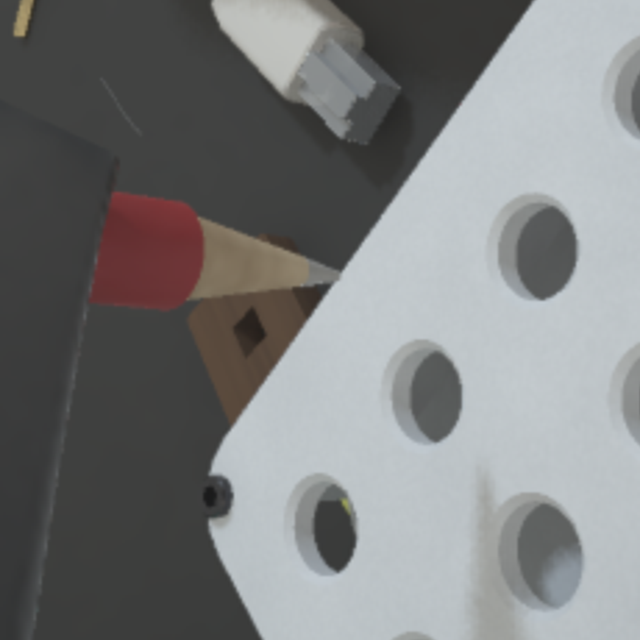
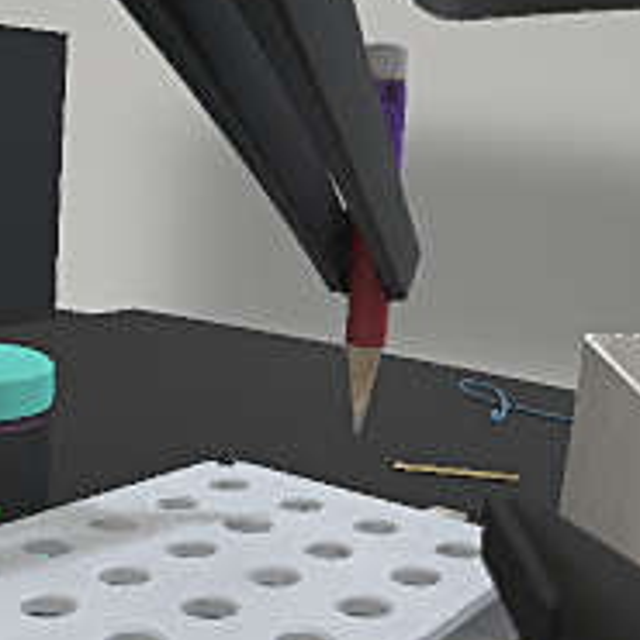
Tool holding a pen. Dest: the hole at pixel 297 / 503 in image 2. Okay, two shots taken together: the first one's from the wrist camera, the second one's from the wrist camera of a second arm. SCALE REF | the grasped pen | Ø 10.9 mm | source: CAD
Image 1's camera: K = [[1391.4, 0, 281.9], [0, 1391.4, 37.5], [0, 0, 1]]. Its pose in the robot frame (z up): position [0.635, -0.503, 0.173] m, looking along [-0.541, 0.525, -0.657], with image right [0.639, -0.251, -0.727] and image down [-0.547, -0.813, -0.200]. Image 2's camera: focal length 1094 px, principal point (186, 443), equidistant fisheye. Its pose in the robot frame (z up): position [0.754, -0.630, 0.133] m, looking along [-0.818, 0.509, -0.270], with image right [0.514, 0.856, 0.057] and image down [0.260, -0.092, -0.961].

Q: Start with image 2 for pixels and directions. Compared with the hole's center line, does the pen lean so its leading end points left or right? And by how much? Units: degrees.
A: 0.0 deg
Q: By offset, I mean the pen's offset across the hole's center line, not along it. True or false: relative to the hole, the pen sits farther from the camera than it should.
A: False
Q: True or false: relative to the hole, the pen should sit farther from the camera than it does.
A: True
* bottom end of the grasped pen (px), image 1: (337, 276)
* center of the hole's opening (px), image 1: (420, 395)
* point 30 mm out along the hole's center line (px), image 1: (241, 387)
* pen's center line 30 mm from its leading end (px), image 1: (123, 249)
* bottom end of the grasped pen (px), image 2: (356, 432)
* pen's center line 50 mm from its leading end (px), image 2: (373, 246)
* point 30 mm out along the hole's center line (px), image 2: (307, 398)
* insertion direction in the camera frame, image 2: [-0.06, 0.96, 0.27]
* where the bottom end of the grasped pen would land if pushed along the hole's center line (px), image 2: (348, 513)
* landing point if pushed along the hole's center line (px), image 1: (467, 292)
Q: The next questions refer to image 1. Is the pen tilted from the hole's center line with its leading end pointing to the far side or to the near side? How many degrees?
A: 0.0 deg
